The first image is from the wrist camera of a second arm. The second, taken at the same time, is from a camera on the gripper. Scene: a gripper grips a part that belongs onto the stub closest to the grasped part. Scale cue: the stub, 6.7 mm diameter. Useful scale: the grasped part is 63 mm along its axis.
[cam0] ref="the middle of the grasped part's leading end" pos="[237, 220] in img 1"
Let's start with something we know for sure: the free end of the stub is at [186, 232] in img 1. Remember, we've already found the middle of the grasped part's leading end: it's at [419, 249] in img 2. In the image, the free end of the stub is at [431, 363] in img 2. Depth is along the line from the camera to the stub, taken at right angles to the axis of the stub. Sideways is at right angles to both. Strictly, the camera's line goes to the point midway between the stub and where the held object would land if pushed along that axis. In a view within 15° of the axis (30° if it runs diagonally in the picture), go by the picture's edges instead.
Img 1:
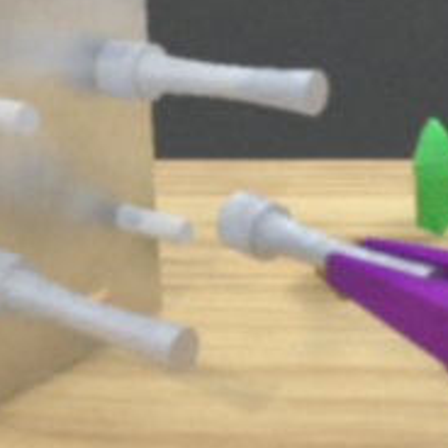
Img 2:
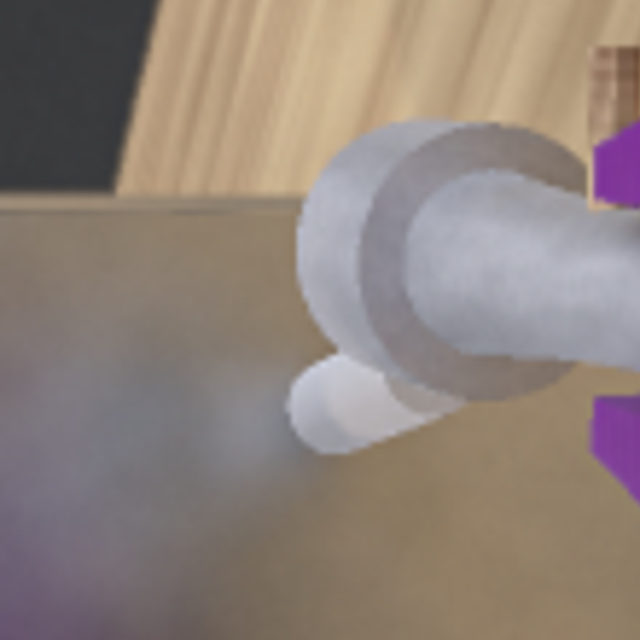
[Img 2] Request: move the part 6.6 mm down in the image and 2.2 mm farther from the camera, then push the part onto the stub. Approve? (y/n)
No. Swing the part's tail end 12 deg up in the image and 6 deg farther from the camera, pivoting on its leading end. Then make that move, and push it straight on.
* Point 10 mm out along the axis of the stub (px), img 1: [215, 240]
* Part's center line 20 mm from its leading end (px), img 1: [290, 240]
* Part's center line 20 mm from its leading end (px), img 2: [535, 271]
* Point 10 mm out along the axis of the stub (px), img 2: [482, 340]
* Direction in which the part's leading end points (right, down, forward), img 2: [-0.39, -0.02, 0.92]
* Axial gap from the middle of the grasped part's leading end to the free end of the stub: 13.6 mm
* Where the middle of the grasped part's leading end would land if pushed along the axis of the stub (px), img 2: [355, 286]
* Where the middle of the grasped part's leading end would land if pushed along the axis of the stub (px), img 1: [196, 210]
